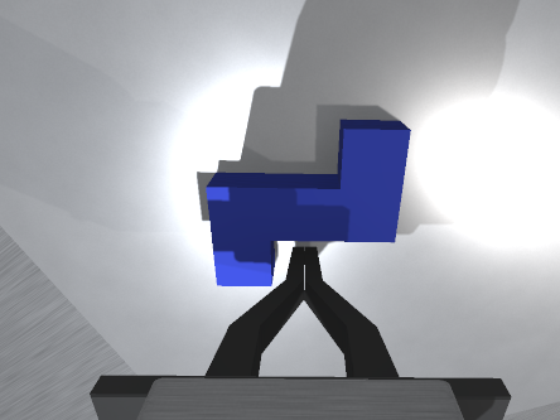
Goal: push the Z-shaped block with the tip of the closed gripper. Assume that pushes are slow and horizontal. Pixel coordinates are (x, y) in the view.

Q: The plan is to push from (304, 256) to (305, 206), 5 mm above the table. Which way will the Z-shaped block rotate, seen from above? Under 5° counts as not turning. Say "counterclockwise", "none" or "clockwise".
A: none
